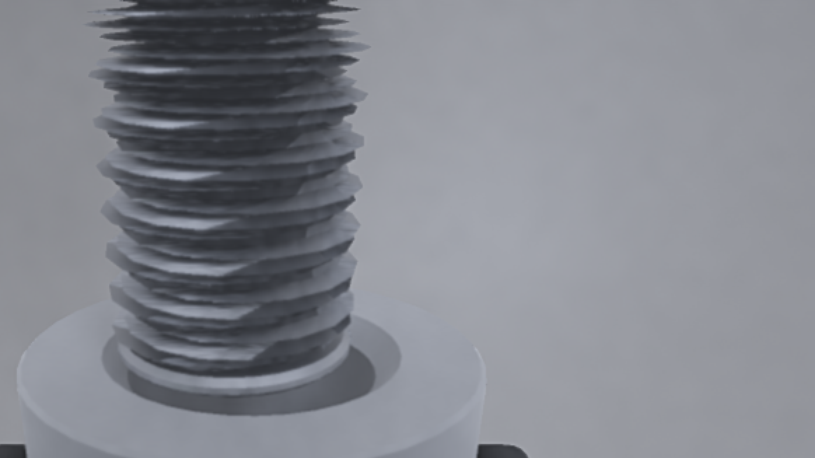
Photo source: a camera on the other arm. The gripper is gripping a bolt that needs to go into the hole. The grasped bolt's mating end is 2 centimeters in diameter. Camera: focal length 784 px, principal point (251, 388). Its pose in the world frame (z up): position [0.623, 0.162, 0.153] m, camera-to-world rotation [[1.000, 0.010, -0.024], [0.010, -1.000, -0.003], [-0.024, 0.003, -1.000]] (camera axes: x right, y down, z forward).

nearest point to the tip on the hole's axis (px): (251, 338)
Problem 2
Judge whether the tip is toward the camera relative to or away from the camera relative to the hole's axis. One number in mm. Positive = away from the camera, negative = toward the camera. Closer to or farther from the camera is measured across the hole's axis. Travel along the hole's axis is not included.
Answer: -1.7
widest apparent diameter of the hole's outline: 251 px
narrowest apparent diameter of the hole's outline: 98 px
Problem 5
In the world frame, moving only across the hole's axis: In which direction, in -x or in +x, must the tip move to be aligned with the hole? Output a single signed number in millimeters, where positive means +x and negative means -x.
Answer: 1.4
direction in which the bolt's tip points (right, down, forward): [0.01, 0.89, 0.46]
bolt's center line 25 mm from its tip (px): (227, 17)
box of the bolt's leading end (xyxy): [125, 306, 342, 397]
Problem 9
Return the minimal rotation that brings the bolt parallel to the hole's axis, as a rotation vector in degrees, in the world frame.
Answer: [-2, 0, 0]
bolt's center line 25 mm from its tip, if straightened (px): (230, 16)
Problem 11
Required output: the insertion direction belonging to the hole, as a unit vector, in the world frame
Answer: [0.00, -0.90, -0.43]
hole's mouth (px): (251, 347)
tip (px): (234, 346)
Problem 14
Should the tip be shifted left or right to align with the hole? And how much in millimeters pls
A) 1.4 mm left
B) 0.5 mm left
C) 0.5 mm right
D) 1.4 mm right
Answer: D
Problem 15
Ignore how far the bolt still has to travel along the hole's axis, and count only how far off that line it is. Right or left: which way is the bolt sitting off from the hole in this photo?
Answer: left
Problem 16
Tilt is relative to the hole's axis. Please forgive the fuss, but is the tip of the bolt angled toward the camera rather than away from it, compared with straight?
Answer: No
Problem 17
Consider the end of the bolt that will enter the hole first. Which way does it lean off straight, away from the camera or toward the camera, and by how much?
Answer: Away from the camera, 2.0°
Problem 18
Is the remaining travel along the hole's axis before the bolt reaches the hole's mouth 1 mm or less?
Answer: yes
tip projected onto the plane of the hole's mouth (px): (234, 355)
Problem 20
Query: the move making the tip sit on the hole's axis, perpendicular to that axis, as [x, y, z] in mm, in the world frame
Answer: [1.4, 0.8, -1.6]
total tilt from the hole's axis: 2.0°
